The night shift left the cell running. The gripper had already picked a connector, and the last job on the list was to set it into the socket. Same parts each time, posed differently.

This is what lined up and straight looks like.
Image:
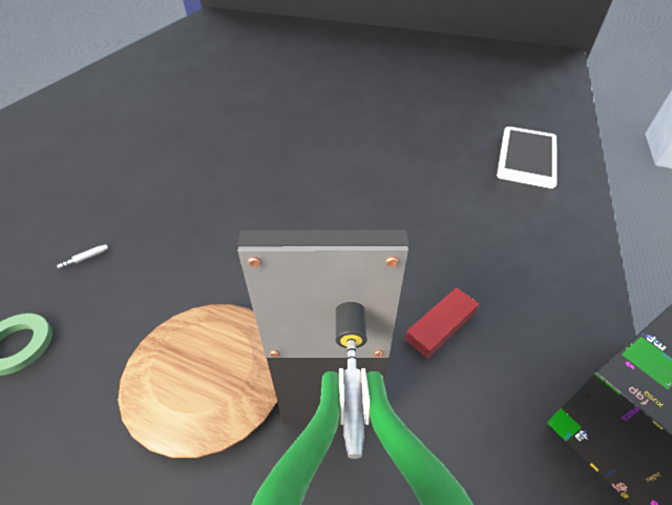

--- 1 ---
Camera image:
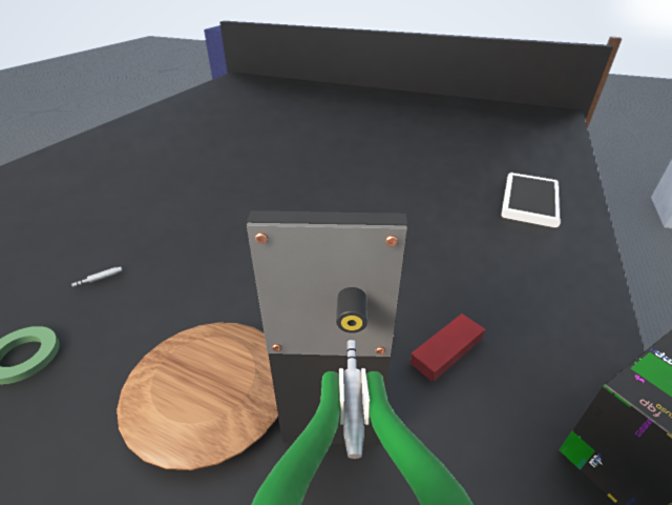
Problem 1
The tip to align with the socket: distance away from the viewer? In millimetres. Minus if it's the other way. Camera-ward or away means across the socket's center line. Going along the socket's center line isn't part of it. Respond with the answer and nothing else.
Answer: -4
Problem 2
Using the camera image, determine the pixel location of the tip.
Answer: (351, 341)
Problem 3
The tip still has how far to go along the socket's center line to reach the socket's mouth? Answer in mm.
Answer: 7 mm

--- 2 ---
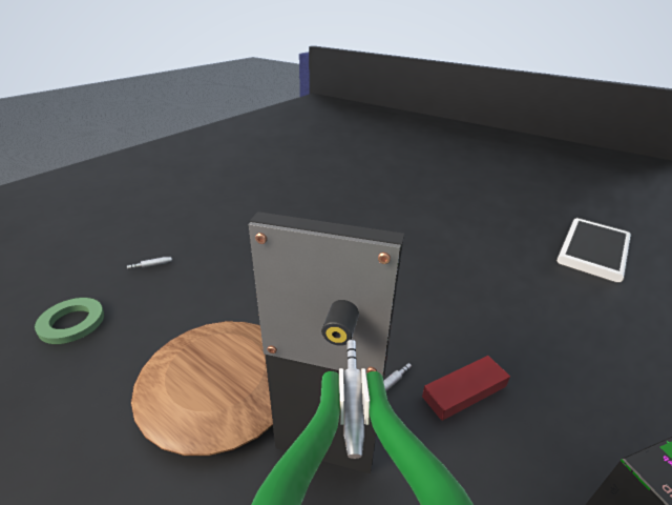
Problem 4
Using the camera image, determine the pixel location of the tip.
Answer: (351, 341)
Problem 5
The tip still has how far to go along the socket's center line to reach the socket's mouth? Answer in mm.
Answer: 2 mm
